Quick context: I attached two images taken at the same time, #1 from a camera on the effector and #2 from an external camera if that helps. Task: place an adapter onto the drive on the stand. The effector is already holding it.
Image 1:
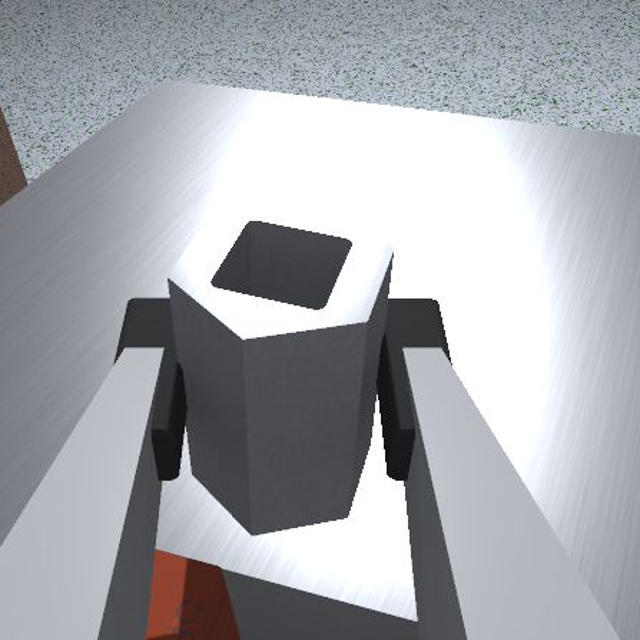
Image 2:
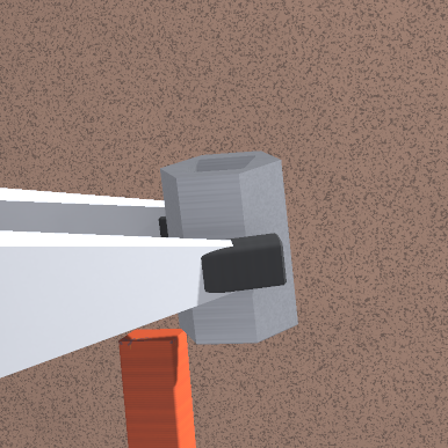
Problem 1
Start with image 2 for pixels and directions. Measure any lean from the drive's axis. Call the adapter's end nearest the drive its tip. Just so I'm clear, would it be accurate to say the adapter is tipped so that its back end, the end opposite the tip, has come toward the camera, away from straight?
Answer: Yes
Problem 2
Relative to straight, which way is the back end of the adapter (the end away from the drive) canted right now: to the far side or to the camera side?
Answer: Camera side
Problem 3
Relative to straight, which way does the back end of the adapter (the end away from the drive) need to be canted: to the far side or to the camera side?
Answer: Far side
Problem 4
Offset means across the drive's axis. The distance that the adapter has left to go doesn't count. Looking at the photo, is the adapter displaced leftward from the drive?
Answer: No
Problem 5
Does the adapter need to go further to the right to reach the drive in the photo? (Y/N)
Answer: N
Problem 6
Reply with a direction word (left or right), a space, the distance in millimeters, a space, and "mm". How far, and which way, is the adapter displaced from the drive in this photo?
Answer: right 19 mm
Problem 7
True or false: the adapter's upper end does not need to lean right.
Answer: false
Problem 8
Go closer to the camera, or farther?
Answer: Farther.
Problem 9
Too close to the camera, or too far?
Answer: Too close.
